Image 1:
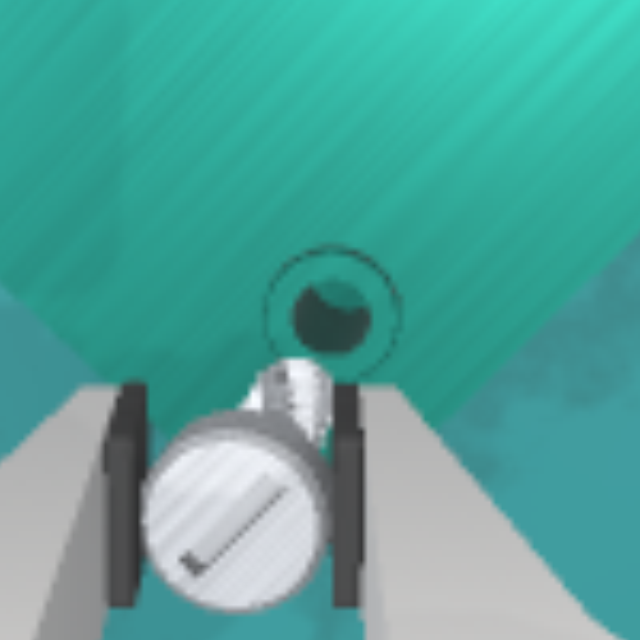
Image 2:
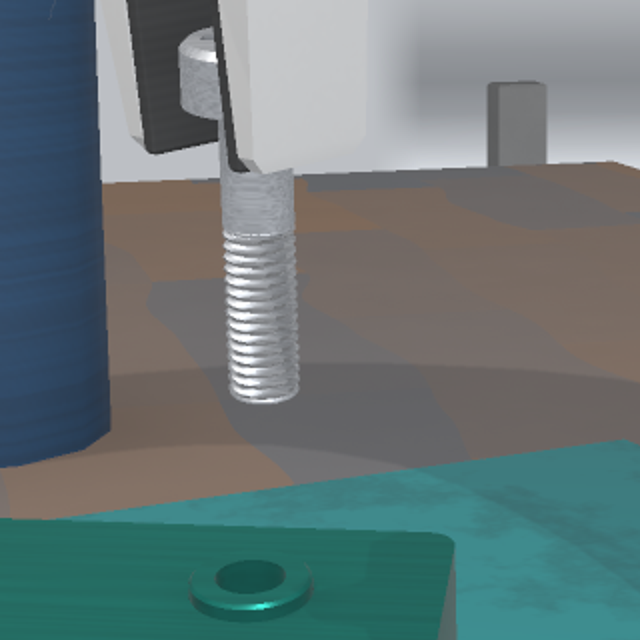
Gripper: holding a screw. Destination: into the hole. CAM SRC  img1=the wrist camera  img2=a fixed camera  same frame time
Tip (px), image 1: [296, 396]
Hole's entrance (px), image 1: [331, 318]
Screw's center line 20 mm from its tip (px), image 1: [266, 454]
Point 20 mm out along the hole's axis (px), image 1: [314, 363]
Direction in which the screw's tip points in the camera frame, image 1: [0.13, -0.30, 0.94]
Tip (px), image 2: [264, 391]
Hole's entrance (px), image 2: [250, 576]
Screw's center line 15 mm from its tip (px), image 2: [259, 264]
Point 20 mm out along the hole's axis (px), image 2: [240, 417]
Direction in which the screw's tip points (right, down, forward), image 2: [0.03, 0.92, 0.39]
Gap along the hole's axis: 22.9 mm
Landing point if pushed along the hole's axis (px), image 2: [275, 574]
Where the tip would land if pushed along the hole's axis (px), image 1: [317, 341]
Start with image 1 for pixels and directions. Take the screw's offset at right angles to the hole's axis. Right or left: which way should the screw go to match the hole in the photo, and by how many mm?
Right, 1.4 mm
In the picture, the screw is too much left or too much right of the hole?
Too much left
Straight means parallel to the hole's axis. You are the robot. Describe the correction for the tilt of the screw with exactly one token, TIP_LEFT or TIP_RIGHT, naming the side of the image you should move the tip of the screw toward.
TIP_LEFT
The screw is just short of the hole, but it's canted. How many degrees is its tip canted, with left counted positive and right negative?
-2°
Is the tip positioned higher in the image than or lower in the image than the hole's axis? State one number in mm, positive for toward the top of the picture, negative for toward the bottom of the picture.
-2.5
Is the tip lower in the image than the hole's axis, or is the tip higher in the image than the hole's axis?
Lower
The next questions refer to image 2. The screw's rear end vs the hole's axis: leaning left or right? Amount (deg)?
1 degree right
